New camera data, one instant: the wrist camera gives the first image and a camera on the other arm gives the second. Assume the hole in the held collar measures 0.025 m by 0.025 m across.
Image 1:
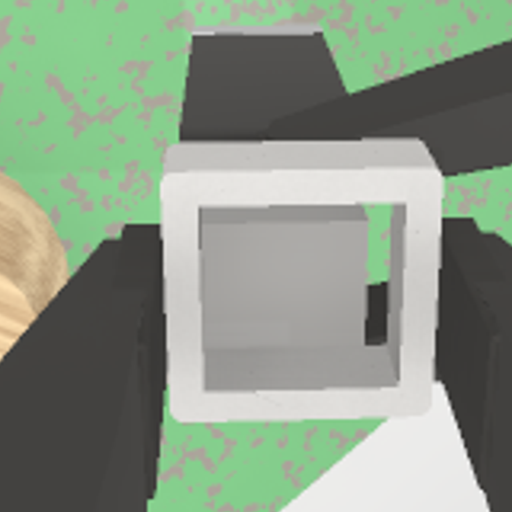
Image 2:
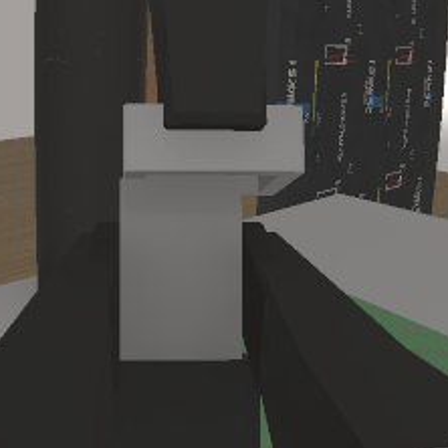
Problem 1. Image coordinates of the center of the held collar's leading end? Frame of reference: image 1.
(296, 262)
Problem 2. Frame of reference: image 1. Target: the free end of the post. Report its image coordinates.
(280, 302)
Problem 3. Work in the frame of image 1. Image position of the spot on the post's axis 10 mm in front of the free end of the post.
(284, 334)
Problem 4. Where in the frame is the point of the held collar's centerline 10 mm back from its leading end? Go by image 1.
(301, 292)
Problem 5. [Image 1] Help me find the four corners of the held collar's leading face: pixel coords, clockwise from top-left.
(164, 142), (426, 138), (416, 371), (174, 377)
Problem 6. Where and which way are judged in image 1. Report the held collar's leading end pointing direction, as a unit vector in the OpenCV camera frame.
[0.00, -0.34, 0.94]
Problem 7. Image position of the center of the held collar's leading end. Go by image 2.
(207, 184)
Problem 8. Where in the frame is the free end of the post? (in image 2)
(177, 186)
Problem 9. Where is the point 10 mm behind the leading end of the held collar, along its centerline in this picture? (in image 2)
(206, 136)
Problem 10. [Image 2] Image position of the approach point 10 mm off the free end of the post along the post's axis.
(177, 139)
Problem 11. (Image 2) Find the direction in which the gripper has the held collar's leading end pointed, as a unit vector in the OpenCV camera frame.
[0.00, 1.00, -0.10]
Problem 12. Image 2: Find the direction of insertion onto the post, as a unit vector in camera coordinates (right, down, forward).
[0.00, 1.00, -0.10]
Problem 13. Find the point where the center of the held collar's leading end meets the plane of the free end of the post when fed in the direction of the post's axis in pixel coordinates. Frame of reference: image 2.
(207, 185)
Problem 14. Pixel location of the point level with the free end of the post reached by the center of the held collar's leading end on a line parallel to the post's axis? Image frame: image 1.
(296, 262)
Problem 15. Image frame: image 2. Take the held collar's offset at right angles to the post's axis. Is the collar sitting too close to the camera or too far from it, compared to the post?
Too close
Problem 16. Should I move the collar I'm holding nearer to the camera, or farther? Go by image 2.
I should move it farther.
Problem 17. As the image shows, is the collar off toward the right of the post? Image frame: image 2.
Yes
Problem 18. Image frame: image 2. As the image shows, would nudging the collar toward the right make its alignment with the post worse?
Yes
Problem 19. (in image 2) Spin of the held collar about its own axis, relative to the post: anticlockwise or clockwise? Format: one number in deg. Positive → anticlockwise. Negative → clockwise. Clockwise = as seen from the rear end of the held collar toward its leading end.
0
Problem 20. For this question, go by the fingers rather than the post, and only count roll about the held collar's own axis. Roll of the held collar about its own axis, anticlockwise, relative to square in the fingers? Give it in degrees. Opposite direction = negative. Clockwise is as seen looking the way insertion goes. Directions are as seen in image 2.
0
